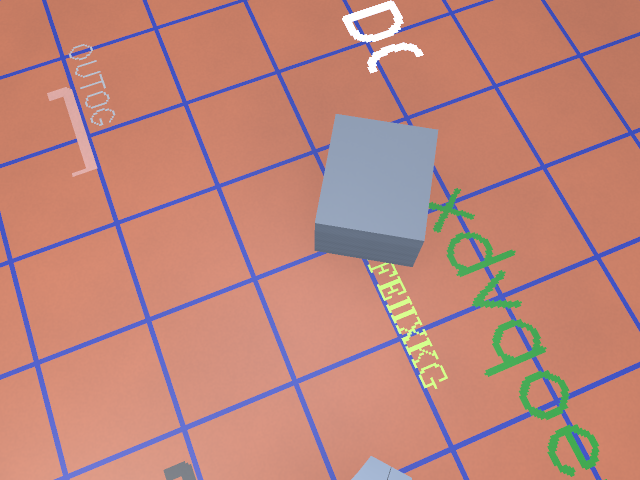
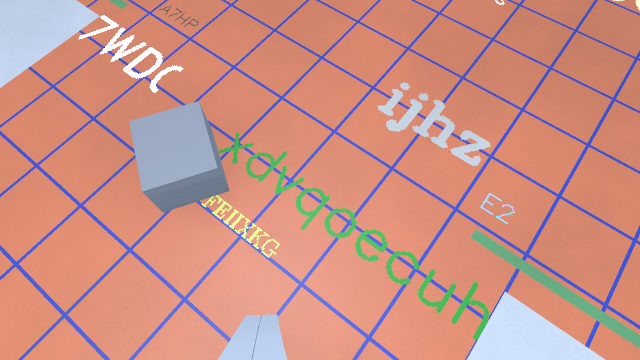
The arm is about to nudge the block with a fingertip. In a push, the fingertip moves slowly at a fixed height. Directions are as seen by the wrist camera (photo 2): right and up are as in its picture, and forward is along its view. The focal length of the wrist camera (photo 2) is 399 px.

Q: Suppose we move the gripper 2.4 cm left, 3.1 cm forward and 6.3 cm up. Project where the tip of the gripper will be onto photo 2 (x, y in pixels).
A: (216, 148)

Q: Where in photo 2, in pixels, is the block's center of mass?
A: (180, 157)

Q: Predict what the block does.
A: It slides, and turns counterclockwise by about 30° (seen from above).
